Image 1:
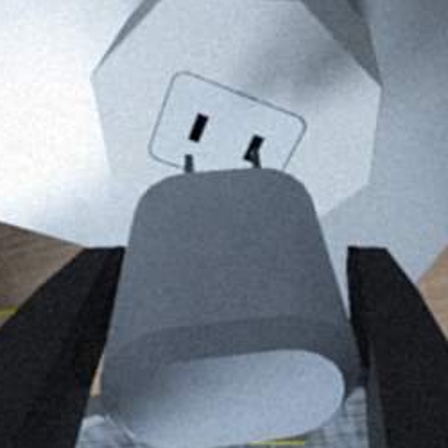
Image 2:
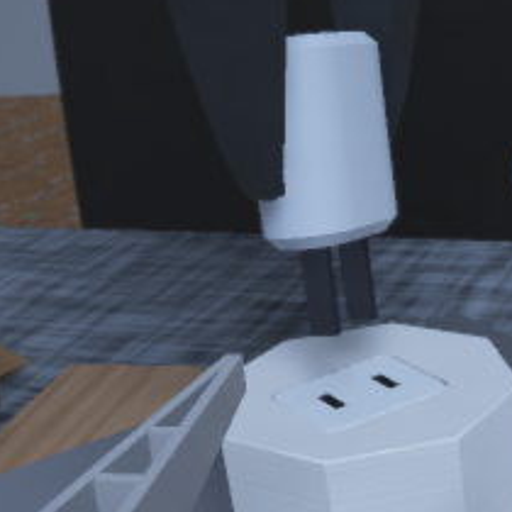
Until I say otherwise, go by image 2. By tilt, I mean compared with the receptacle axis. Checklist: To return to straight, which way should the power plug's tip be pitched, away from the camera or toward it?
The tip should be pitched 11° away from the camera.
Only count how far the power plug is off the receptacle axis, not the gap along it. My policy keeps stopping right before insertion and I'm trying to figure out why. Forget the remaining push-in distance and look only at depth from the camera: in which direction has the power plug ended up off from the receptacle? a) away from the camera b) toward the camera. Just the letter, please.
a
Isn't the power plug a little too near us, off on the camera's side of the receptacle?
No
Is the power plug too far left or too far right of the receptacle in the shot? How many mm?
Left, 1.2 mm
